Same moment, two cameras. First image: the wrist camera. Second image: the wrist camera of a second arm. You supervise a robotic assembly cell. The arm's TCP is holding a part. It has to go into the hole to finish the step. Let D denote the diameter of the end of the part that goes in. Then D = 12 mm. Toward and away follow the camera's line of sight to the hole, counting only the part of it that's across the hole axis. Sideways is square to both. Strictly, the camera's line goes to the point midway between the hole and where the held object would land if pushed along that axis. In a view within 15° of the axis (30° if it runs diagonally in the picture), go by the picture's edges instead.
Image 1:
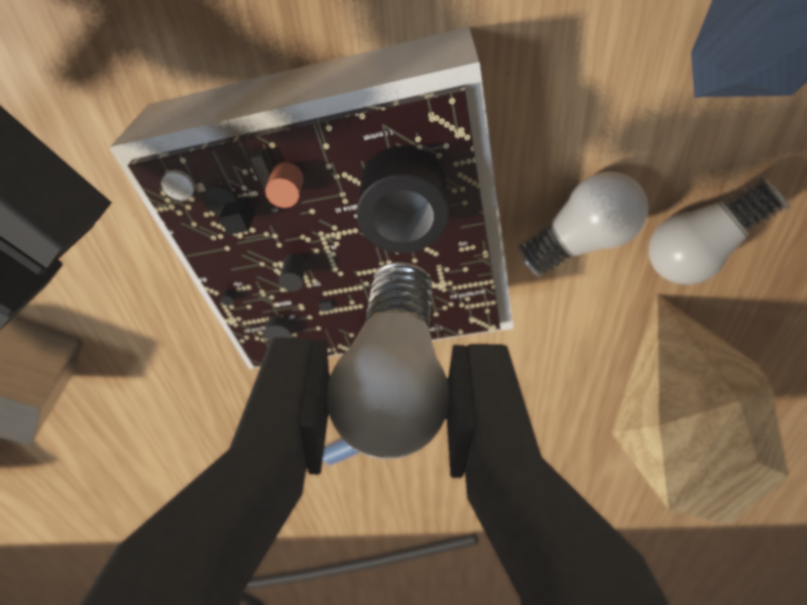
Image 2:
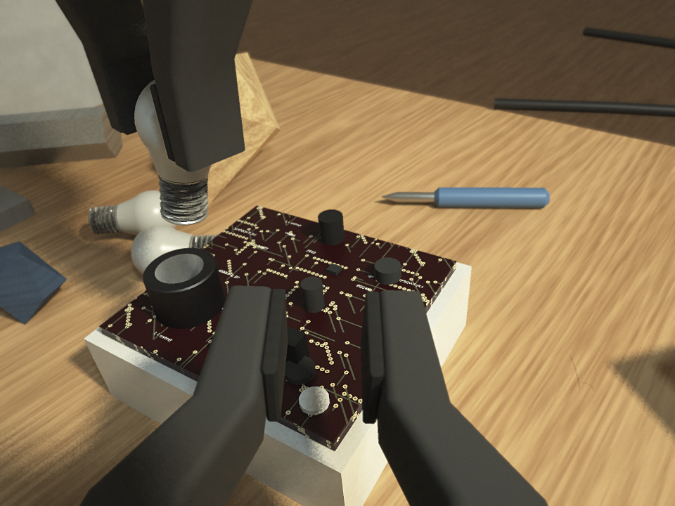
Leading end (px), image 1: (403, 281)
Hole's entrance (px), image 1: (402, 217)
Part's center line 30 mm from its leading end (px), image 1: (384, 422)
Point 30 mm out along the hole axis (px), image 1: (401, 316)
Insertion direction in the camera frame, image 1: [0.00, -0.67, 0.74]
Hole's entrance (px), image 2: (179, 268)
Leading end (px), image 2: (184, 214)
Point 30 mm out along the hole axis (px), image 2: (147, 166)
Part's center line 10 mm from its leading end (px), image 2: (183, 179)
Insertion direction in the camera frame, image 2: [0.07, 0.81, 0.59]
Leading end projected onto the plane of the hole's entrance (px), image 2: (196, 257)
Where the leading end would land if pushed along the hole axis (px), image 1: (403, 239)
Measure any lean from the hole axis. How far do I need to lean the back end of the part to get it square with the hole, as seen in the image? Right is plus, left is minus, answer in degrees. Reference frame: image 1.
5°
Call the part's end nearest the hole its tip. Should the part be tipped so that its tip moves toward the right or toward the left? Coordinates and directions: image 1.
Its tip should move toward the left.
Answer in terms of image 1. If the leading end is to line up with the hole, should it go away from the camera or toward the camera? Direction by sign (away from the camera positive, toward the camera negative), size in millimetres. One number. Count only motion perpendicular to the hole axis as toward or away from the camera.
-5.6
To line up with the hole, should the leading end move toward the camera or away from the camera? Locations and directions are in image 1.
Toward
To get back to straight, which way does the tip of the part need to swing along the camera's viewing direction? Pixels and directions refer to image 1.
Away from the camera
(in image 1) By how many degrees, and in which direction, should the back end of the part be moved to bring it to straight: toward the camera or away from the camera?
11°, toward the camera
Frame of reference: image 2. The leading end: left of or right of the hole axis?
Right
